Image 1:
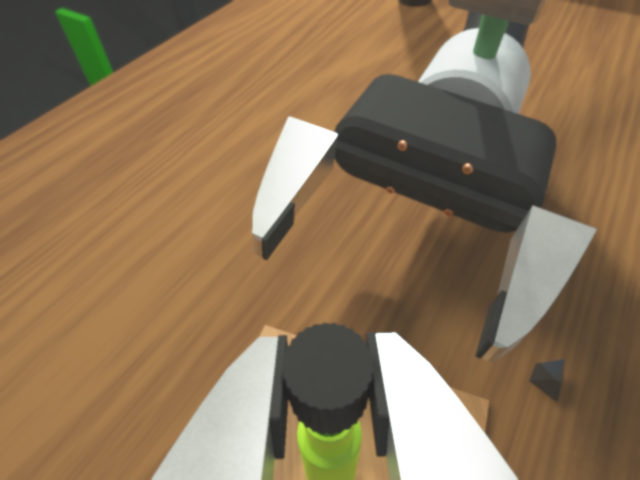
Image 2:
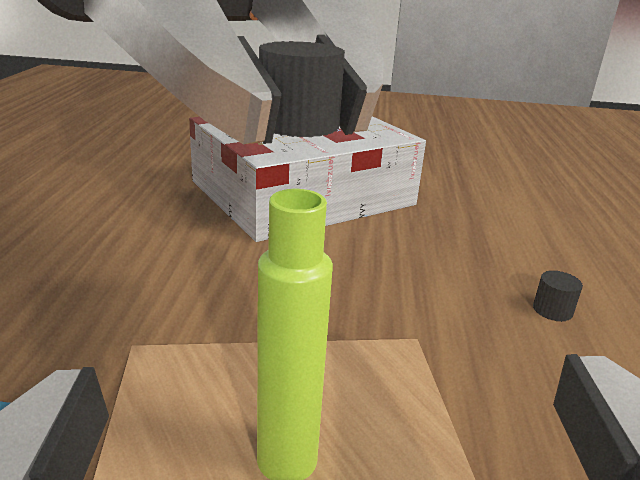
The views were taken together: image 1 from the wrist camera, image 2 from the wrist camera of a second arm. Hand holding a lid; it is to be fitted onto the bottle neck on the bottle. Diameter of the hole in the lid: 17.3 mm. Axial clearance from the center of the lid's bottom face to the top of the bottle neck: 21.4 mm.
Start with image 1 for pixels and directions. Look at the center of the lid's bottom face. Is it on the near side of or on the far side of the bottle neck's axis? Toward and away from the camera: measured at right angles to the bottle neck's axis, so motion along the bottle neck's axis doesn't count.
Near side
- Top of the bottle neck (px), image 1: [328, 414]
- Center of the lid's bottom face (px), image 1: [328, 393]
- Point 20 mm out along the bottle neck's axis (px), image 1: [328, 390]
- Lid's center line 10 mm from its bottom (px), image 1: [328, 378]
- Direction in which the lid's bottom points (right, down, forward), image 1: [0.03, 0.63, 0.78]
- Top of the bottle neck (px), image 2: [298, 199]
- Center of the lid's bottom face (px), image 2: [299, 124]
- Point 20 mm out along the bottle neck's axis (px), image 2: [301, 130]
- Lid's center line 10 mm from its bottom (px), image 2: [300, 86]
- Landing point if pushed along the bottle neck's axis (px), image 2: [296, 198]
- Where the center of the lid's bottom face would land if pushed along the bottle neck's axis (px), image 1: [329, 418]

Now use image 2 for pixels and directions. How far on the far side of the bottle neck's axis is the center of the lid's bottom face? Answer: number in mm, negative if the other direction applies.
1.0

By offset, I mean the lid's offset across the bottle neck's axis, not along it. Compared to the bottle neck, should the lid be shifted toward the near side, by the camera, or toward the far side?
Toward the near side, 1.0 mm.
